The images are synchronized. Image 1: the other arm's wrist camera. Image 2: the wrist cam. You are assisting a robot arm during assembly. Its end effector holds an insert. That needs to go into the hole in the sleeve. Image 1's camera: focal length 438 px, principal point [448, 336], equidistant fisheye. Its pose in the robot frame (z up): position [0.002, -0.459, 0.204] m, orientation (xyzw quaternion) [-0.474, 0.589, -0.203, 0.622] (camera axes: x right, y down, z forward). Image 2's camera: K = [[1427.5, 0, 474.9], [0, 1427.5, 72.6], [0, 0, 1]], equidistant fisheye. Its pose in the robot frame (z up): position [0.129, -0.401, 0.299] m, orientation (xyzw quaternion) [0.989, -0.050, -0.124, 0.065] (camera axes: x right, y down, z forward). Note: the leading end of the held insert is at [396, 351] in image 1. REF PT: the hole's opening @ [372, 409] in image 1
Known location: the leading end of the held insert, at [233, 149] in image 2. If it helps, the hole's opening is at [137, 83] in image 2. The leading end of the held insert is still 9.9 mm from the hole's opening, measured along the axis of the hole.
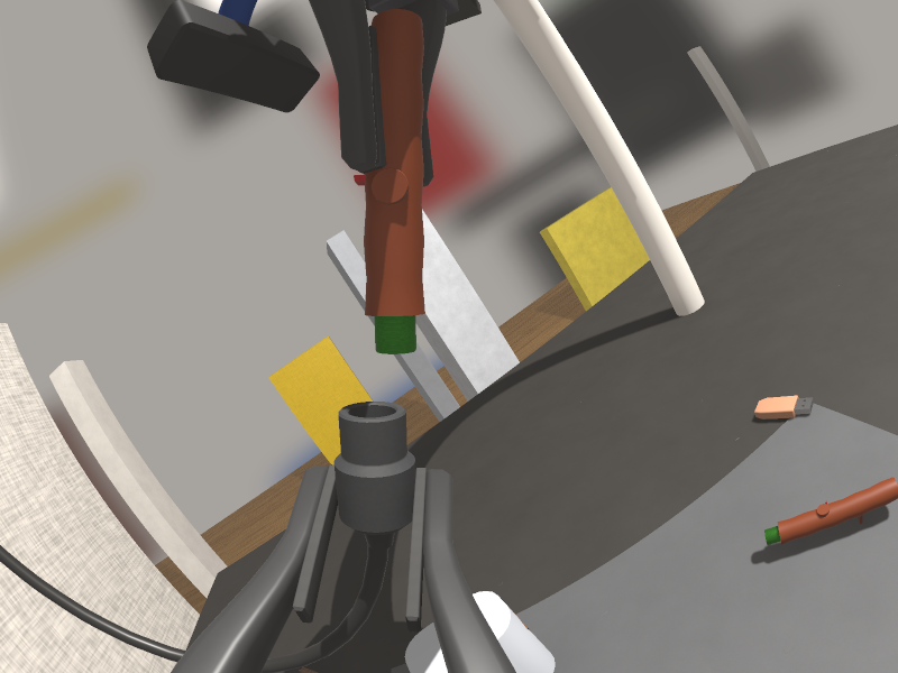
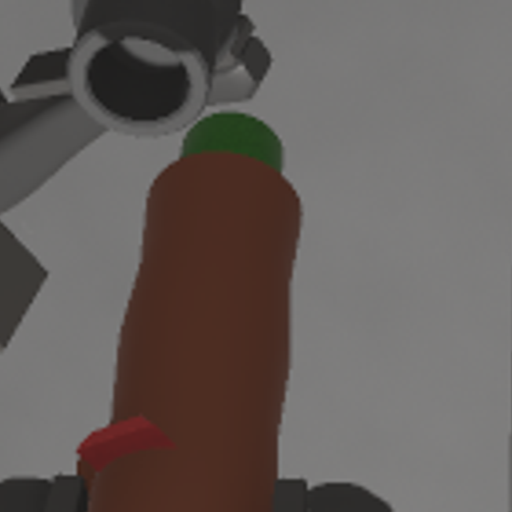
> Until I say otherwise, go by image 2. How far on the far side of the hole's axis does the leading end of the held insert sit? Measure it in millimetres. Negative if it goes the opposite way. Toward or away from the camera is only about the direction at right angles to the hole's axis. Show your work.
Image 2: tip at [233, 149], hole at [137, 83]
Image 1: tip at [396, 351], hole at [372, 409]
Let g be the gap along the axis, d the offset away from image 2's camera, and s the offset to the right in image 2
s ≈ 9.0 mm
In image 2 it looks 3.4 mm out along the axis: 0.63 g + 0.78 d - 0.04 s = 3.4
In image 1 it looks 11.7 mm out along the axis: 0.96 g - 0.22 d + 0.17 s = 11.7
Solving: g = 9.9 mm, d = -3.2 mm
=> -3.2
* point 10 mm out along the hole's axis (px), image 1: [370, 357]
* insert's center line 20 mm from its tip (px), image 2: [207, 329]
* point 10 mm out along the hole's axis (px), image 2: [120, 157]
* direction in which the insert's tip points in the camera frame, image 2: [-0.04, -0.60, 0.80]
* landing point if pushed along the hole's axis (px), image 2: [243, 76]
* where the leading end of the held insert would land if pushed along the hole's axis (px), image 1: [397, 398]
